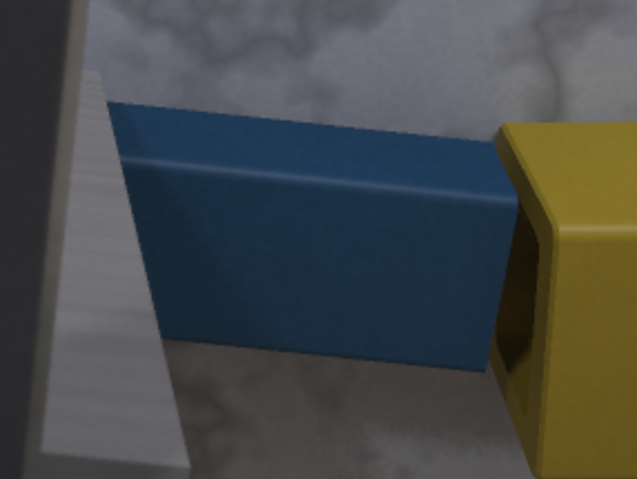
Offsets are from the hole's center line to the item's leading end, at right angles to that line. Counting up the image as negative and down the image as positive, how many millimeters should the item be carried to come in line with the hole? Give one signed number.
+3.7 mm
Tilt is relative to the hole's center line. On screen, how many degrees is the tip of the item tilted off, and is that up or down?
6°, down
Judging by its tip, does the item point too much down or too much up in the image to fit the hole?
down
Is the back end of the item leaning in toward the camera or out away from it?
toward
